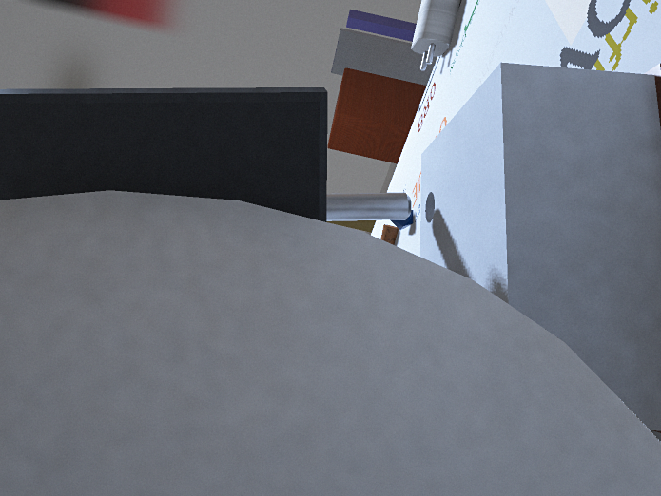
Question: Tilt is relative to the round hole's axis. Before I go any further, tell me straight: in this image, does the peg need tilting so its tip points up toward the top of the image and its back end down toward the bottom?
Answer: No
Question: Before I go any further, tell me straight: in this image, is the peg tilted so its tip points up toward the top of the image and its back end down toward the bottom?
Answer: Yes
